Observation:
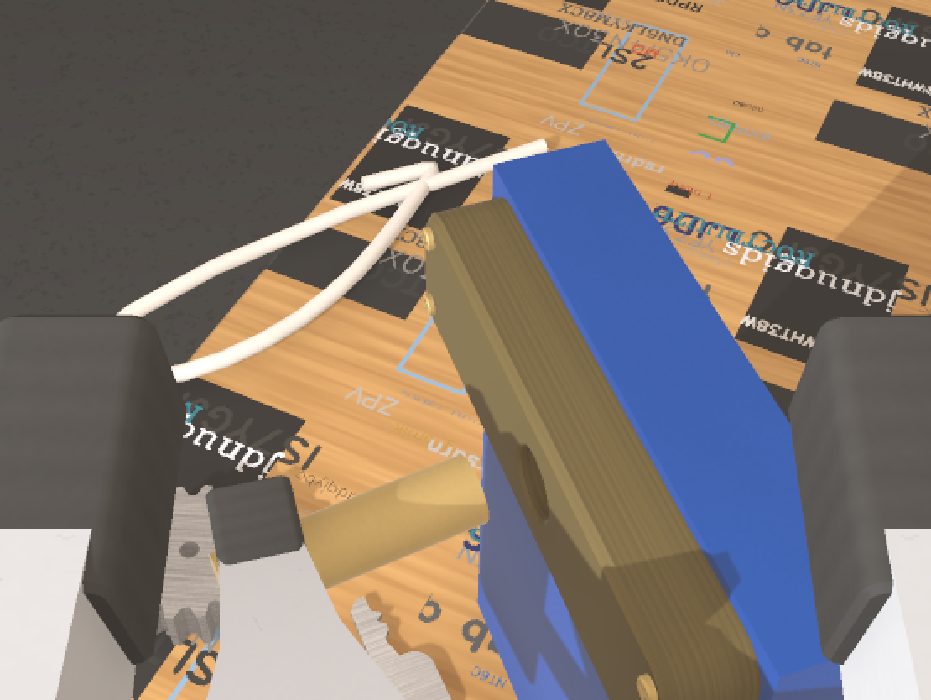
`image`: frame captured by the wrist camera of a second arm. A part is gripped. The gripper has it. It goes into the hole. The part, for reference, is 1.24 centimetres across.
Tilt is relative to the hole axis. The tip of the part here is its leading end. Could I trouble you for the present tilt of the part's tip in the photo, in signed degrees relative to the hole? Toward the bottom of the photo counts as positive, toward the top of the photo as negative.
-6°

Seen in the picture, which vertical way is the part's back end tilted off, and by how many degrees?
Down, 6°

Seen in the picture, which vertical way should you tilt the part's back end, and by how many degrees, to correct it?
Up, 6°

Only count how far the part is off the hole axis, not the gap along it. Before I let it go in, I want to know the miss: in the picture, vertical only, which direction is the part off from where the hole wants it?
Up

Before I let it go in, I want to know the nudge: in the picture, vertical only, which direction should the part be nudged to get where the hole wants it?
Down

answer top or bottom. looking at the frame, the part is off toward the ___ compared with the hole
top
